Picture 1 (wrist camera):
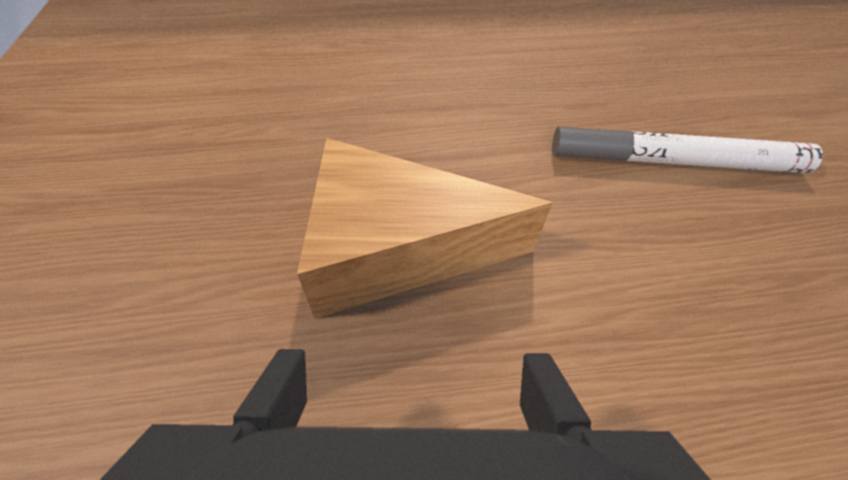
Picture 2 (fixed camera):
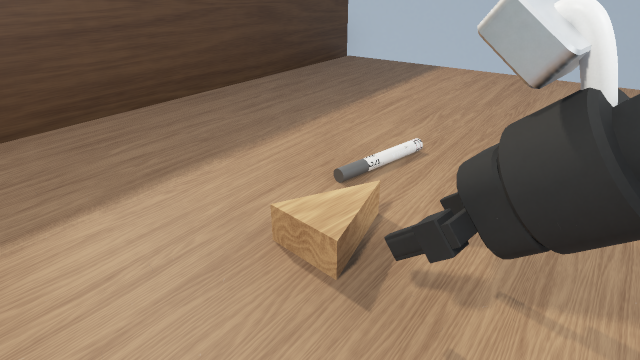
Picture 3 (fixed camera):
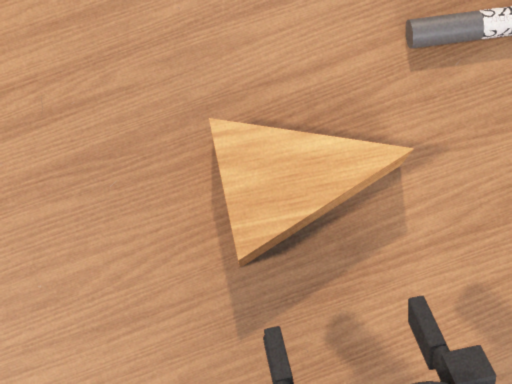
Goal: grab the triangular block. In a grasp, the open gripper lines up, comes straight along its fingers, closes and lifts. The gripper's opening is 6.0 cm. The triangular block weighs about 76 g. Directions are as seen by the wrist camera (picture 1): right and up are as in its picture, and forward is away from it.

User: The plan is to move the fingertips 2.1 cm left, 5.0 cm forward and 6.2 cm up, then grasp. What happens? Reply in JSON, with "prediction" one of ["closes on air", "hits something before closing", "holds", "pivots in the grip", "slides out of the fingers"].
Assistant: {"prediction": "closes on air"}
